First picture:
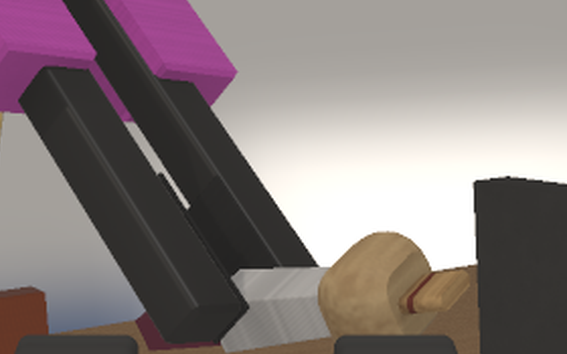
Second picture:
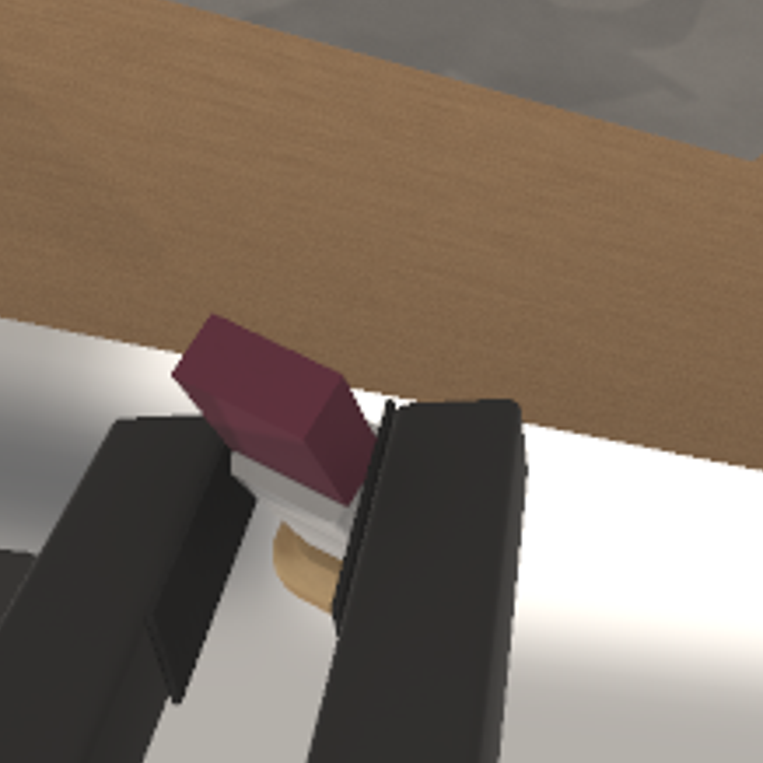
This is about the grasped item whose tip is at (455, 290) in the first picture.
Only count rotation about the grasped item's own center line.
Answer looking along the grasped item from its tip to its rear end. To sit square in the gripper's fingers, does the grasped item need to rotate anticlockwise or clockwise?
Clockwise
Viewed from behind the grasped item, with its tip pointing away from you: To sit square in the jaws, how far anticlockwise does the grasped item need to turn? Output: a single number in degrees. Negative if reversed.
29
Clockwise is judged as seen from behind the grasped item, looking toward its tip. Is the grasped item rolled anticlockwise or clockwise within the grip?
Clockwise
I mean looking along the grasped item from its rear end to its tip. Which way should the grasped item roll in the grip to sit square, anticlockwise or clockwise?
Anticlockwise
